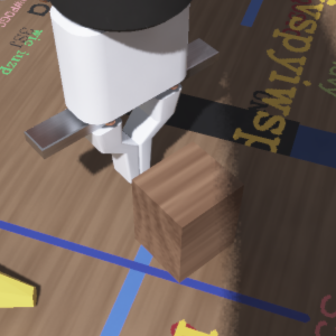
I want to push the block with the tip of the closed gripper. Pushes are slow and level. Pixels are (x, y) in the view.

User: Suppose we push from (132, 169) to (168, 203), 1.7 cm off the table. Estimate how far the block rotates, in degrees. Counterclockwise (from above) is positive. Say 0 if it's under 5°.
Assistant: 0
